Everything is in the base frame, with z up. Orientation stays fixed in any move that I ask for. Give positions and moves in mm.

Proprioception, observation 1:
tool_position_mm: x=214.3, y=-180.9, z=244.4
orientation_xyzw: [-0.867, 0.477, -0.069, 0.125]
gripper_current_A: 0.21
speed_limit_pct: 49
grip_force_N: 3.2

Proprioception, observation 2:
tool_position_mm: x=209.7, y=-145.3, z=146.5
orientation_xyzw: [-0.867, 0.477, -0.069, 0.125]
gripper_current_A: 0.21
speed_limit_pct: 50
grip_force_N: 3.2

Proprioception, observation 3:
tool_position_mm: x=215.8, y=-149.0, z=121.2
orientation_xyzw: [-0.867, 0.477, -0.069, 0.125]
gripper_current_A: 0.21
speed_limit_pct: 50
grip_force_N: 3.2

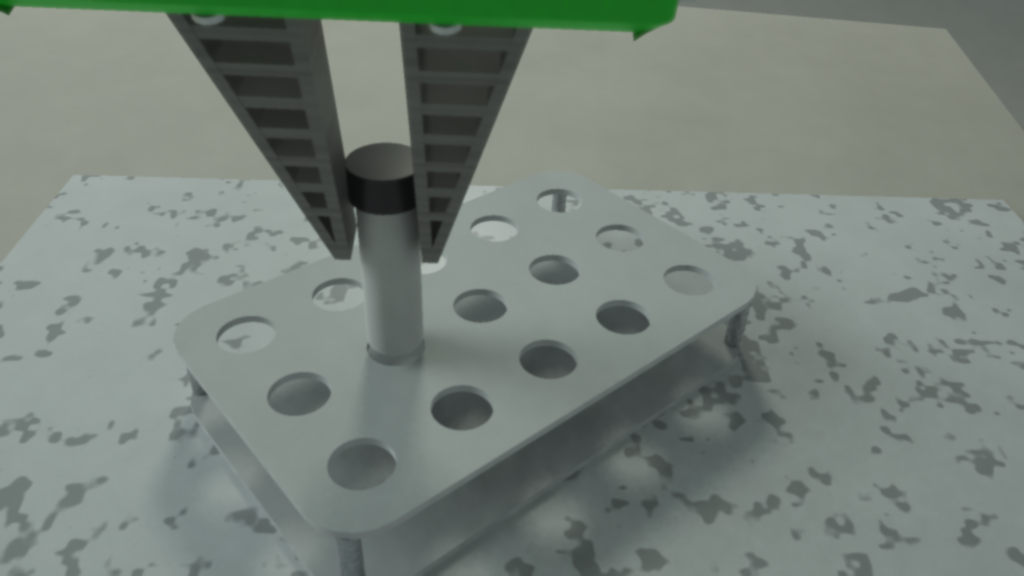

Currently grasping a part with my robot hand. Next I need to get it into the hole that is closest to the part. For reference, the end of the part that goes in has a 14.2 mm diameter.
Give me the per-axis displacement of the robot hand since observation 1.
x=1.5, y=31.9, z=-123.2

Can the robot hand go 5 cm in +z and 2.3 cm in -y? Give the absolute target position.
x=215.8, y=-172.0, z=171.2

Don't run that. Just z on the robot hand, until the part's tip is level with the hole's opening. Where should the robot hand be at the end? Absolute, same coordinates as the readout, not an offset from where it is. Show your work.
Now at x=215.8, y=-149.0, z=121.2
Move by x=0.0, y=0.0, z=-2.3
x: 215.8 + 0.0 = 215.8
y: -149.0 + 0.0 = -149.0
z: 121.2 - 2.3 = 118.9
Answer: x=215.8, y=-149.0, z=118.9

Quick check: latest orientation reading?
[-0.867, 0.477, -0.069, 0.125]
